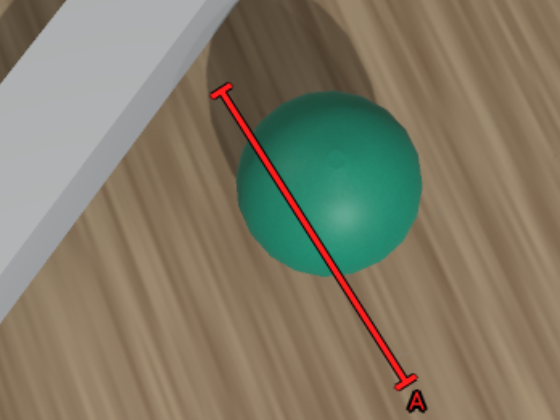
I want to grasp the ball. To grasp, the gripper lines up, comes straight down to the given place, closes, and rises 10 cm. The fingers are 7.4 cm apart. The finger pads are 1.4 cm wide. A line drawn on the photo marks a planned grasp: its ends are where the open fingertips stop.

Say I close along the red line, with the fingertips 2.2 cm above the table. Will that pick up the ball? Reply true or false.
true
